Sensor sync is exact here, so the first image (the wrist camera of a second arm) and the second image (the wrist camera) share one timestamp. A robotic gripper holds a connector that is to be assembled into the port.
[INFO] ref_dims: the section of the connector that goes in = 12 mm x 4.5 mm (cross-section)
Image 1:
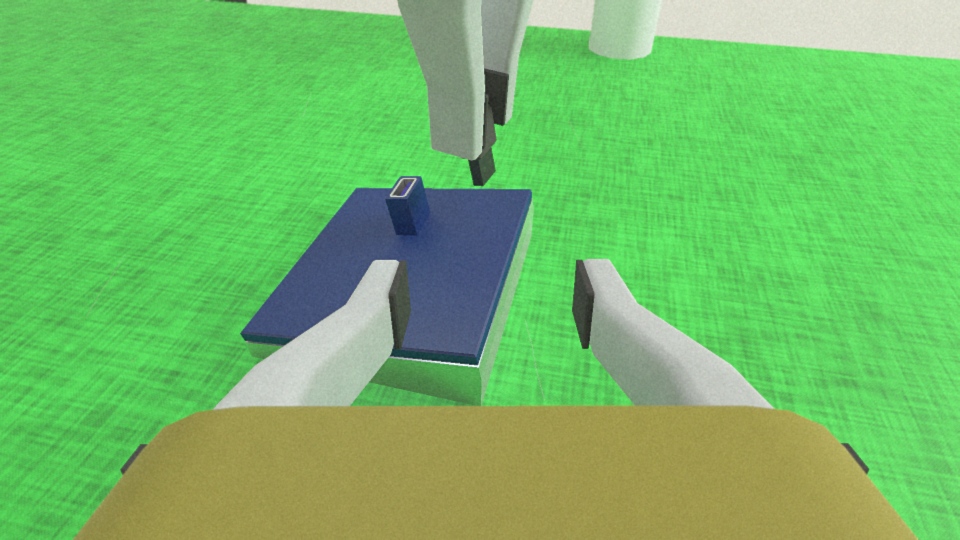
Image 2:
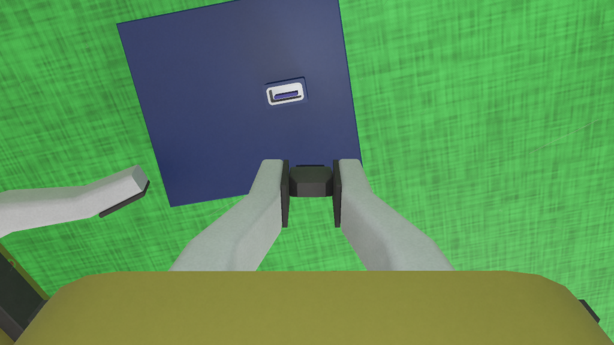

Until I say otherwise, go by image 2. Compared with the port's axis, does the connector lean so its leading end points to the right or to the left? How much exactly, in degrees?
1° left
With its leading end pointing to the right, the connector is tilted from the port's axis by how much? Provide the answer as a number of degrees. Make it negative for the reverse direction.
-1
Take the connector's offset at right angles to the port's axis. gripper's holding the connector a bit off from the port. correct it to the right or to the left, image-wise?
to the left
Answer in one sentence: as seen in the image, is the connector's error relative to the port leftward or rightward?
Its error is rightward.
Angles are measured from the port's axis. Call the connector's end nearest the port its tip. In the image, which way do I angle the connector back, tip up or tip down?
Tip up
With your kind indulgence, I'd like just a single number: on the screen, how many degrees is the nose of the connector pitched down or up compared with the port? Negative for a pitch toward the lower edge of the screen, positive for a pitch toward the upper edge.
-3°
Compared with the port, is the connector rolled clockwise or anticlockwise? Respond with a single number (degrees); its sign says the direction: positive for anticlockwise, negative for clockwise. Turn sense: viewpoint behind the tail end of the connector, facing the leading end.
-10
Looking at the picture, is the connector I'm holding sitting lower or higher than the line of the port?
lower
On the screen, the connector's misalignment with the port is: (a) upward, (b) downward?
(b) downward
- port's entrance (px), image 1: (403, 187)
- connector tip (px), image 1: (484, 178)
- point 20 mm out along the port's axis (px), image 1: (390, 140)
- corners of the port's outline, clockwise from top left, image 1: (403, 179), (414, 179), (403, 195), (391, 195)
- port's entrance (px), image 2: (285, 93)
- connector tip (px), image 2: (310, 169)
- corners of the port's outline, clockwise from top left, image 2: (268, 90), (299, 84), (301, 97), (271, 103)
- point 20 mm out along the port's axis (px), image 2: (281, 98)
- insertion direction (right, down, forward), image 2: [0.01, -0.28, 0.96]
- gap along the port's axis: 1.4 mm
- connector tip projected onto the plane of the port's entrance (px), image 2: (310, 168)
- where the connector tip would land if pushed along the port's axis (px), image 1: (485, 181)
